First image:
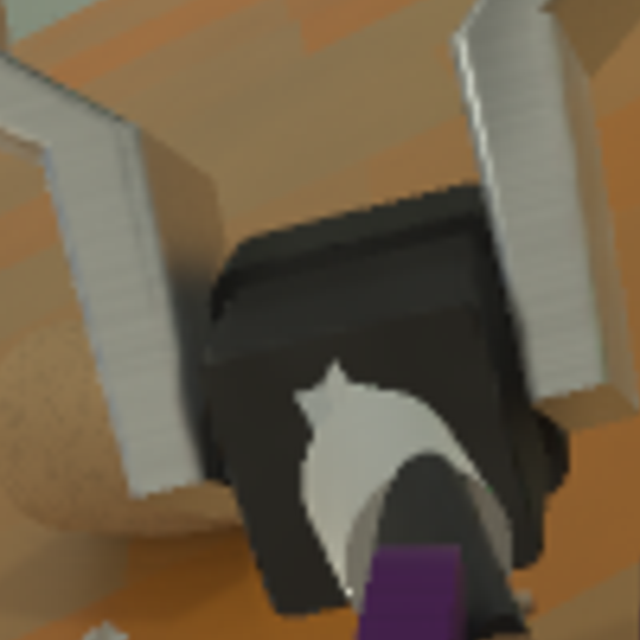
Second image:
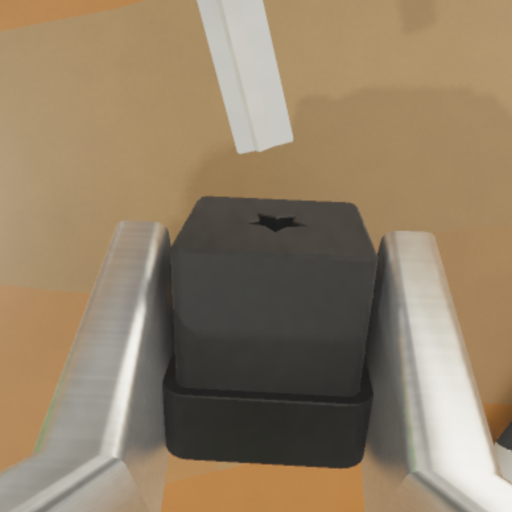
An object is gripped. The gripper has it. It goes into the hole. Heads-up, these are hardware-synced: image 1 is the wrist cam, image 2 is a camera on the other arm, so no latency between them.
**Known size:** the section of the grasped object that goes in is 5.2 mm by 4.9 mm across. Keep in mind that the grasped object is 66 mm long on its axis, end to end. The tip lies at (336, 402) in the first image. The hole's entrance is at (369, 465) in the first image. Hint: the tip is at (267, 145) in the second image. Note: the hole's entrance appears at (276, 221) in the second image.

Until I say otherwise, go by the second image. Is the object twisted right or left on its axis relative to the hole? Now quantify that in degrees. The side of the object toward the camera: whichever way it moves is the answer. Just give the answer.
14° left

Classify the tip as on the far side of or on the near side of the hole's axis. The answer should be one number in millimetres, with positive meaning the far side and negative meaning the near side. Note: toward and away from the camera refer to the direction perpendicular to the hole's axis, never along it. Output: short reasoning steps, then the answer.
The second image: tip at (267, 145), hole at (276, 221)
The first image: tip at (336, 402), hole at (369, 465)
Let g be the gap along the axis, d the offset away from the second image's camera, and s the offset to the right in the second image
s ≈ -1.1 mm
In the second image it looks 6.5 mm out along the axis: 0.96 g + 0.28 d = 6.5
In the first image it looks -3.3 mm out along the axis: 0.39 g + 0.8 d + 0.46 s = -3.3
Solving: g = 9.1 mm, d = -7.9 mm
So: -7.9

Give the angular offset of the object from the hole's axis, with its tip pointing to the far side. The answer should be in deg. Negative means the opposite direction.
-2

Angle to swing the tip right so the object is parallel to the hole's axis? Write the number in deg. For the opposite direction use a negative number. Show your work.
Tip at (267, 145)
10 mm back along its center line: (237, 19)
If it were straight, that would be at (273, 14)
The difference has a component of 35.9 px left
At about 12.57 px/mm, that's 35.9 / 12.57 = 2.9 mm
Its rear end leans asin(2.9 / 10) = 17° that way, so its tip points right
So: -17

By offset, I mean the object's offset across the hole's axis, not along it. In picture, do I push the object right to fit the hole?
Yes

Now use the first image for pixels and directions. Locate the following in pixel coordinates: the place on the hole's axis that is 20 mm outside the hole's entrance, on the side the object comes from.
(338, 591)

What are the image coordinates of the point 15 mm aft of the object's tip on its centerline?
(383, 482)

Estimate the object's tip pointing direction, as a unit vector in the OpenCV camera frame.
[-0.23, -0.31, 0.92]

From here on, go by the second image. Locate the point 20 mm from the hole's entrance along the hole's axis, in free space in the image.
(286, 6)

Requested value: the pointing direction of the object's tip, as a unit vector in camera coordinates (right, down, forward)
[0.25, 0.88, 0.41]

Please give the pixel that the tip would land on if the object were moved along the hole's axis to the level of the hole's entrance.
(264, 245)

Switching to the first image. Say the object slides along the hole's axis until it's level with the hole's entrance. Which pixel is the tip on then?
(351, 354)
